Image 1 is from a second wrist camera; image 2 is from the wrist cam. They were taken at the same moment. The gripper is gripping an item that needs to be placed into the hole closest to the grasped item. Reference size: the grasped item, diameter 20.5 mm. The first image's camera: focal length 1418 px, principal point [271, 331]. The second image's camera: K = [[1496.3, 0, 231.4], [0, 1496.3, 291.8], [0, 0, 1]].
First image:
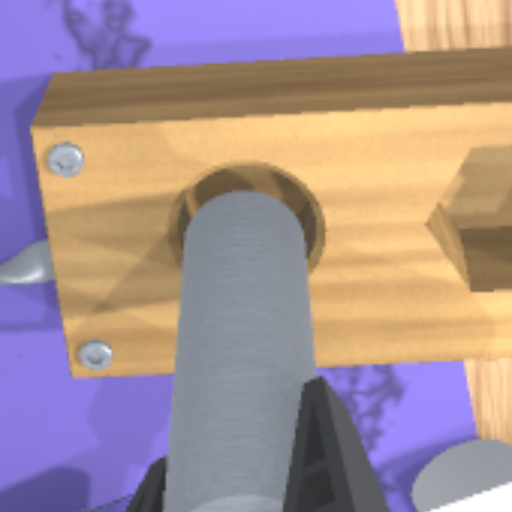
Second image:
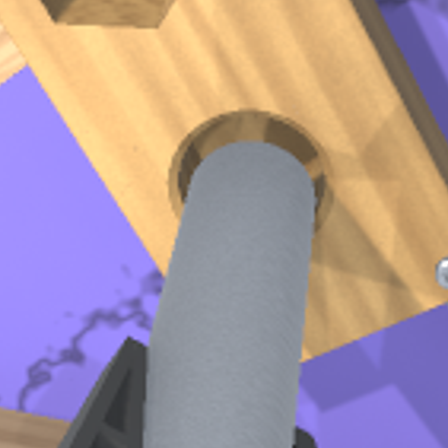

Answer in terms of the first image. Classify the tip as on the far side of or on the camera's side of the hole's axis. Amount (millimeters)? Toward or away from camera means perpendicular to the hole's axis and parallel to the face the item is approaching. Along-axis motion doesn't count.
0 mm

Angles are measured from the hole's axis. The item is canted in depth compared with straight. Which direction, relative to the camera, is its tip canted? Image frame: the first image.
Away from the camera

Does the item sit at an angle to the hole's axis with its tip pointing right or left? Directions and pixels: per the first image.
left

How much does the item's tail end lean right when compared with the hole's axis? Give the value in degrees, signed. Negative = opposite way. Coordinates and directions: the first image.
2

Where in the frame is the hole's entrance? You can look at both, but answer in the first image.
[246, 233]

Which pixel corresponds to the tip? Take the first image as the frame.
[244, 240]

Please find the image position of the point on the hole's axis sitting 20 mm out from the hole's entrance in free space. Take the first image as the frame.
[242, 290]

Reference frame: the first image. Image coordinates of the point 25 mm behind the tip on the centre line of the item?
[245, 311]

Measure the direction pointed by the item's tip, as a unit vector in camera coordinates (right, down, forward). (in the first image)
[-0.02, -0.50, 0.87]

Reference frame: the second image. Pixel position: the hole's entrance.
[251, 186]

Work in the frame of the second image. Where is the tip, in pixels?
[252, 194]

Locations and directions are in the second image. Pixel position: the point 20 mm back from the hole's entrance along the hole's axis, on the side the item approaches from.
[245, 246]

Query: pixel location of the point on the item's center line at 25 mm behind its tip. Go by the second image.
[239, 267]

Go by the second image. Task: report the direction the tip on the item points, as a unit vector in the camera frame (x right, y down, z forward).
[0.09, -0.49, 0.87]

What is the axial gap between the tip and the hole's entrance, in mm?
2

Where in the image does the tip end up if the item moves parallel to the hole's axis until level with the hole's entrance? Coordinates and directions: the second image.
[253, 187]

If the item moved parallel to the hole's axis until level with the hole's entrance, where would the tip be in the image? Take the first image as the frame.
[245, 234]
